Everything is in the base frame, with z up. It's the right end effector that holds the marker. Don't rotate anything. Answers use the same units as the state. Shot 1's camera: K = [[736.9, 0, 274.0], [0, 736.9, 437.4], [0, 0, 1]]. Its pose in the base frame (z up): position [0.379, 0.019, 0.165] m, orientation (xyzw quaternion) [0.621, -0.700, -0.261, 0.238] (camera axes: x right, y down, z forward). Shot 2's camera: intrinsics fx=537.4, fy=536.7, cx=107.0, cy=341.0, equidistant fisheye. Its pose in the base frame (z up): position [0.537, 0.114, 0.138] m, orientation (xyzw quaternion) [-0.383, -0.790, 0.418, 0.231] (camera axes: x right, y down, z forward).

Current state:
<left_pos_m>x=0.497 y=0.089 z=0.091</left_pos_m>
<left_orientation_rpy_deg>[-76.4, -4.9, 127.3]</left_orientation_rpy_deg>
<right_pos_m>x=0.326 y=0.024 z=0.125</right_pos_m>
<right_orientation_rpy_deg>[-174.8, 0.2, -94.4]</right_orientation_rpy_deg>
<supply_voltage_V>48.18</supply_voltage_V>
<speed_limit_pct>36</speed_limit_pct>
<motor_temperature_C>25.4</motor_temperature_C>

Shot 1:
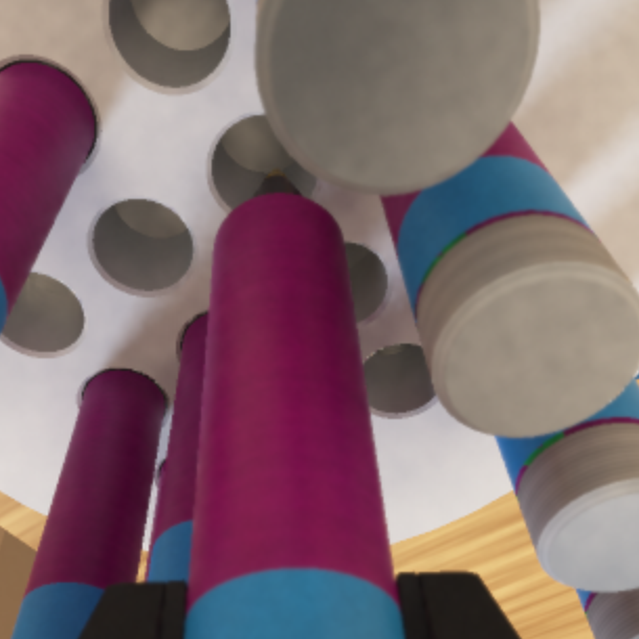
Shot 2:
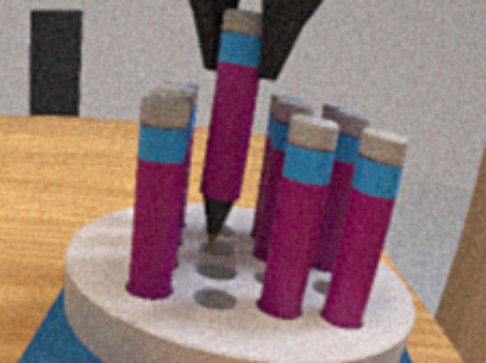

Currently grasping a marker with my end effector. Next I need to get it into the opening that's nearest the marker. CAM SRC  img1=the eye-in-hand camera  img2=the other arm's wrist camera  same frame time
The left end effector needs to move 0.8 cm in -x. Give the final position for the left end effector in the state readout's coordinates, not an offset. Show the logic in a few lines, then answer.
Now at x=0.497 y=0.089 z=0.091
Move by x=-0.008 y=0.000 z=0.000
x: 0.497 - 0.008 = 0.489
y: 0.089 + 0.000 = 0.089
z: 0.091 + 0.000 = 0.091
Final answer: x=0.489 y=0.089 z=0.091
